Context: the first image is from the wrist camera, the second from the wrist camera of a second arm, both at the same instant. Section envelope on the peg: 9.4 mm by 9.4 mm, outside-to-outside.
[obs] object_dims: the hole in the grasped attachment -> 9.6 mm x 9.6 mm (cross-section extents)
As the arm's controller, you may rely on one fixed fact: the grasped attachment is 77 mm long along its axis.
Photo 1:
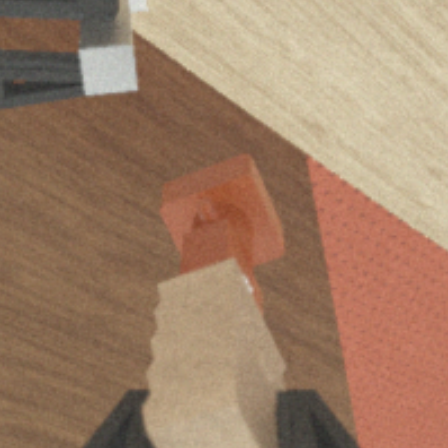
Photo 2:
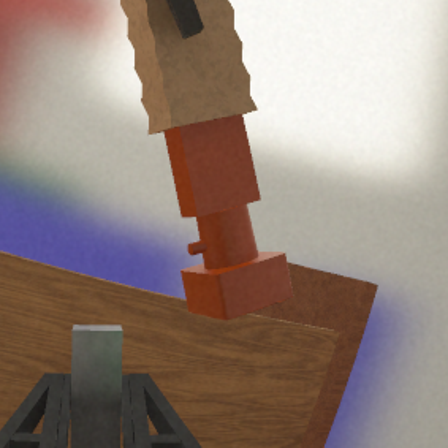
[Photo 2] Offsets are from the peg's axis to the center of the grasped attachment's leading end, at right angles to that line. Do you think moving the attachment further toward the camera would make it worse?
No

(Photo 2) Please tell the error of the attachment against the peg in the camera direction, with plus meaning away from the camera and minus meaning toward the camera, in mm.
+21.9 mm

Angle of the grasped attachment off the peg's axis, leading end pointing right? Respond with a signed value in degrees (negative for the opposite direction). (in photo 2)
11

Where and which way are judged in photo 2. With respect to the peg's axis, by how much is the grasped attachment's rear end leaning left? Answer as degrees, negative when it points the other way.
11

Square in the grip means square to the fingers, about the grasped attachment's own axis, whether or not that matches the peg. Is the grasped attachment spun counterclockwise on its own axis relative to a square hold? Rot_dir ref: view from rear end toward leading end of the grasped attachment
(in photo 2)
yes

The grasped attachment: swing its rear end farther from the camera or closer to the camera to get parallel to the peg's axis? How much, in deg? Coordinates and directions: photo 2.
farther, 7 deg

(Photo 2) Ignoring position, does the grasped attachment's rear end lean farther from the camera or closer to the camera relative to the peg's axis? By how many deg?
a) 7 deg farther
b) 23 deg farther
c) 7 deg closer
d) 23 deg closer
c

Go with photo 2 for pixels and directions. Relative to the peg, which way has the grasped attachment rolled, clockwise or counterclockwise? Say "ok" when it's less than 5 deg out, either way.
counterclockwise
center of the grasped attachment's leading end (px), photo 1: (222, 207)
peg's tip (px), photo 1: (108, 70)
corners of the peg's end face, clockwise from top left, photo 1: (79, 49), (132, 44), (137, 90), (85, 95)
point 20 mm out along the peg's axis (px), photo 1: (110, 131)
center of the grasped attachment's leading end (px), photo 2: (240, 305)
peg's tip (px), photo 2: (97, 327)
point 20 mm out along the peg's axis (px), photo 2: (98, 226)
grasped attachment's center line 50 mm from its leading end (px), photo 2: (195, 88)
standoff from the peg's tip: 2.4 mm
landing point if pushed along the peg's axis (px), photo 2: (240, 315)
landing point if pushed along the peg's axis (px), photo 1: (221, 199)
